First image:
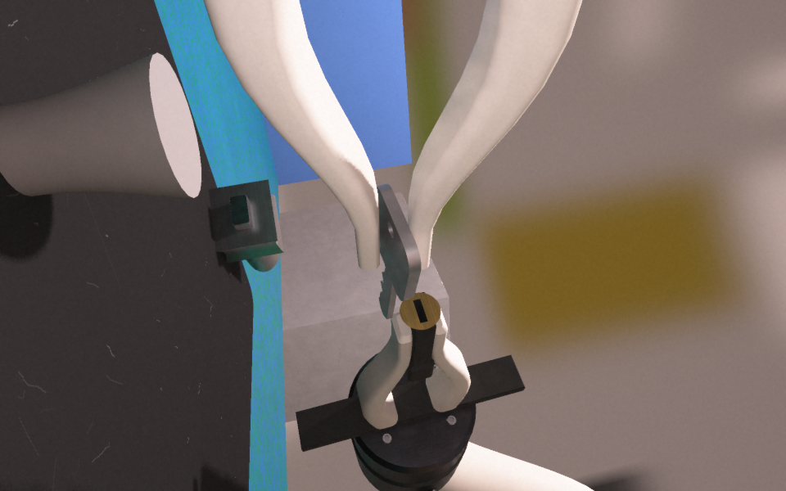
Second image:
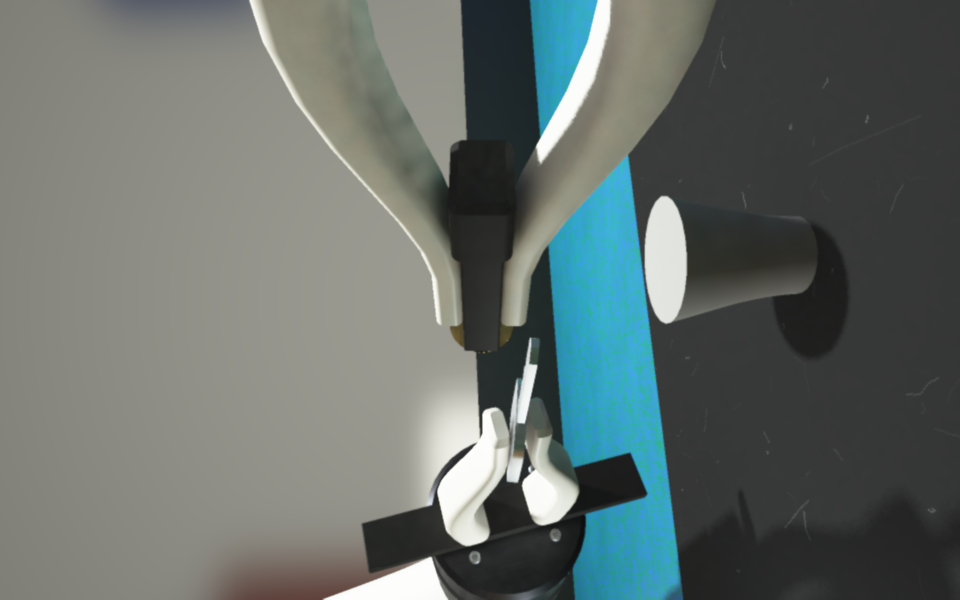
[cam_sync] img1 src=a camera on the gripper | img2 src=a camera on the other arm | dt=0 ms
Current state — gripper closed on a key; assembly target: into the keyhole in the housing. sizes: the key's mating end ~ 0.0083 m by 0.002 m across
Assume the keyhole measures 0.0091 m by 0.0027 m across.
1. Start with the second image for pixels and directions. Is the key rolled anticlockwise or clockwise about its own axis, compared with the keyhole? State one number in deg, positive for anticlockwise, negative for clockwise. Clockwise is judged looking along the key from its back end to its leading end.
+5

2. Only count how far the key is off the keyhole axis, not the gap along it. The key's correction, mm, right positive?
-12.7 mm

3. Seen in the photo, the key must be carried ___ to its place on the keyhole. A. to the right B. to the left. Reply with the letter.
B

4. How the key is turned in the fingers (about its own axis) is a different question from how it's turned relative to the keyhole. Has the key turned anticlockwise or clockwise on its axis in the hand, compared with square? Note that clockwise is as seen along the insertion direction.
anticlockwise

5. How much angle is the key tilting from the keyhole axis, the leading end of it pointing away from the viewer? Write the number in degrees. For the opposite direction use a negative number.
+6

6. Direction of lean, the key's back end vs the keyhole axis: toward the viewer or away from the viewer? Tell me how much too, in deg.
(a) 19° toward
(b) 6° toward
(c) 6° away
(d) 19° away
b

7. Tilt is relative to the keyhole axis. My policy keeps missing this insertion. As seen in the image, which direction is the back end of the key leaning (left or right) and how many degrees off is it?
Left, 2 degrees

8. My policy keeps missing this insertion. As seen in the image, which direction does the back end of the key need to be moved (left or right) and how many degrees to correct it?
Right, 2 degrees
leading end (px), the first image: [384, 310]
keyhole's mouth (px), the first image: [420, 310]
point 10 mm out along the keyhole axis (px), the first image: [421, 297]
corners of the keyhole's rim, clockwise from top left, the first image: [412, 300], [420, 298], [427, 321], [420, 323]
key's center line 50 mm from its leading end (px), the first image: [396, 231]
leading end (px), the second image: [535, 343]
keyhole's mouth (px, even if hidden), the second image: [481, 324]
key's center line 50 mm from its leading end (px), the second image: [515, 439]
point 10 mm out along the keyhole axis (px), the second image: [481, 346]
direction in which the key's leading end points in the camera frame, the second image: [0.05, -0.63, -0.77]
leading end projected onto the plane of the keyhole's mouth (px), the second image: [537, 326]
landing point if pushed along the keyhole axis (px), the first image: [385, 320]
